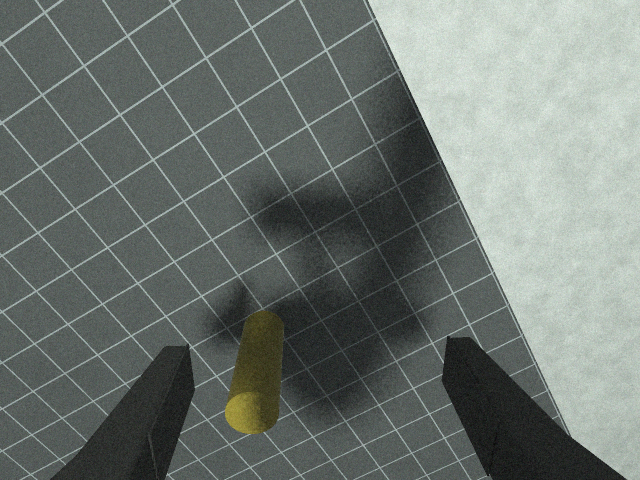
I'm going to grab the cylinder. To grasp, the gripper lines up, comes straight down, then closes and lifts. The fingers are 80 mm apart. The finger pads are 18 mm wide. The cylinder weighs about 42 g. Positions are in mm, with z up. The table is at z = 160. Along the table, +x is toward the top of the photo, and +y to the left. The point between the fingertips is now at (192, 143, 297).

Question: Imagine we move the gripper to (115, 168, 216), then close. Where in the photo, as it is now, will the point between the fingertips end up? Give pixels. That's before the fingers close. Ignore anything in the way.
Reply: (268, 387)

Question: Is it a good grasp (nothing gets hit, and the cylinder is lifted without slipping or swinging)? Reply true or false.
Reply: true
